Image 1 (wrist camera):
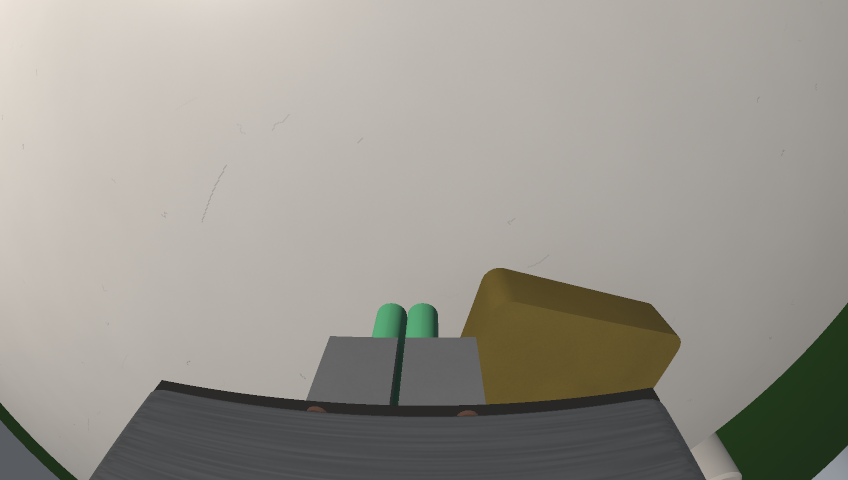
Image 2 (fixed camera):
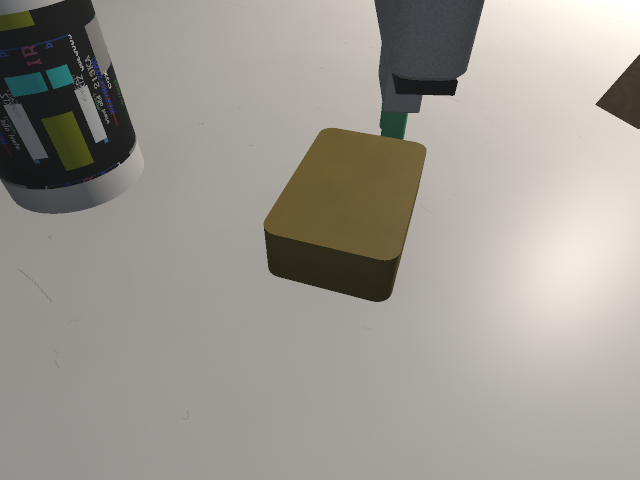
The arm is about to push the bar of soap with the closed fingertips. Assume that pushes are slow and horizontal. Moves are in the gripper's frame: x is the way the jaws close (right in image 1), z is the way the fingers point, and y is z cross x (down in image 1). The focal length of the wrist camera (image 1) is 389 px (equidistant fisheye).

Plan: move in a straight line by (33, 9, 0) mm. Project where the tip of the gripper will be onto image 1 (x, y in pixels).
(495, 335)

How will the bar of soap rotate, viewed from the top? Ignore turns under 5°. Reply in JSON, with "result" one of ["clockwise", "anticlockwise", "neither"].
{"result": "neither"}

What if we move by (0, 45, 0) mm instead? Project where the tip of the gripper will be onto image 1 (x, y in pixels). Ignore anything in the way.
(412, 404)

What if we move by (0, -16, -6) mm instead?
(404, 286)

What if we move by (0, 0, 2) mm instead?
(407, 315)
